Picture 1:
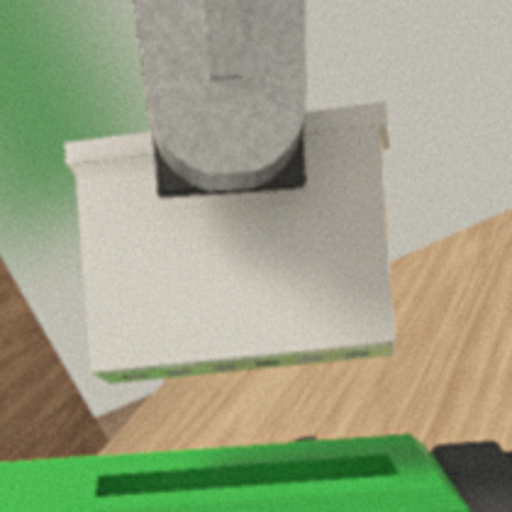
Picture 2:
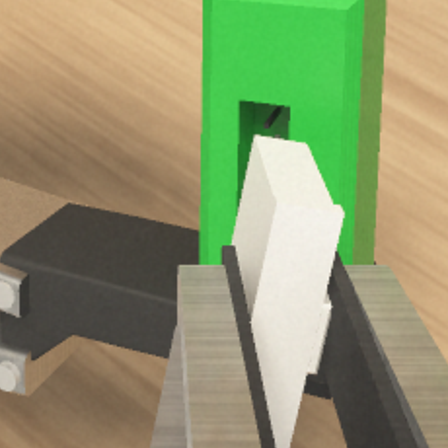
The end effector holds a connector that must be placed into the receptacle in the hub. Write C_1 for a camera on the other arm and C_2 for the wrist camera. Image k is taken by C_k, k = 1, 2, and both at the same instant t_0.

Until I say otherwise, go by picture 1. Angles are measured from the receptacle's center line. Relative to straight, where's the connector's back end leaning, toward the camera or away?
It's leaning away from the camera.

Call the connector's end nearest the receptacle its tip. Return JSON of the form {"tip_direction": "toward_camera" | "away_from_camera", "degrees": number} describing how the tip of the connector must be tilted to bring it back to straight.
{"tip_direction": "away_from_camera", "degrees": 22}

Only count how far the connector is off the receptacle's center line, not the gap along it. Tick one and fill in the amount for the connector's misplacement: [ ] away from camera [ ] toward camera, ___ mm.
Away from camera, 2.2 mm

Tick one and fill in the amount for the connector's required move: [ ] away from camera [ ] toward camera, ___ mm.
Toward camera, 2.2 mm

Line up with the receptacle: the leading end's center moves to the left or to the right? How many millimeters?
0.6 mm left

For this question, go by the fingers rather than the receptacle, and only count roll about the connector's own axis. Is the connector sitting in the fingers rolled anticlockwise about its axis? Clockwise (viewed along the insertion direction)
no

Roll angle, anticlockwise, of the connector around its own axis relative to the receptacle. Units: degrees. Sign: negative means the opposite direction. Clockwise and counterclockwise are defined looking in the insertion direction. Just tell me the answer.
-10

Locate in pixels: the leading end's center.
[244, 365]

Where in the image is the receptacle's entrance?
[245, 475]

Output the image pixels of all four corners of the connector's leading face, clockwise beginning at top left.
[91, 375], [394, 344], [396, 356], [108, 384]

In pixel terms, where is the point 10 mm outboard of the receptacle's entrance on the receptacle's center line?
[239, 371]

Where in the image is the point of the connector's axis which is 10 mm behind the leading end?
[237, 259]

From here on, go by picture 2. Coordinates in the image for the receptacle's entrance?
[261, 201]

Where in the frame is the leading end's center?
[258, 240]

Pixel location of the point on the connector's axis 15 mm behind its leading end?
[273, 302]

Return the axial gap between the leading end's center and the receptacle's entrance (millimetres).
10.1

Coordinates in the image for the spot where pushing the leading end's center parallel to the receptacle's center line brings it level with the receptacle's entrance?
[277, 208]

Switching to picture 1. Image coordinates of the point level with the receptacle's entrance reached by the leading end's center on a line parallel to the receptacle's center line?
[250, 468]

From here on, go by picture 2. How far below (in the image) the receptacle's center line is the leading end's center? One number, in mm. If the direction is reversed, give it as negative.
0.7

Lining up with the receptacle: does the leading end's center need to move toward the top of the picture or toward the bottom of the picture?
up

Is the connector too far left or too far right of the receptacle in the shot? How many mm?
Right, 2.2 mm

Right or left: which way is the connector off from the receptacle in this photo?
It's off to the right.

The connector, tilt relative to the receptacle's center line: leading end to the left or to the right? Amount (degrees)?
22° left
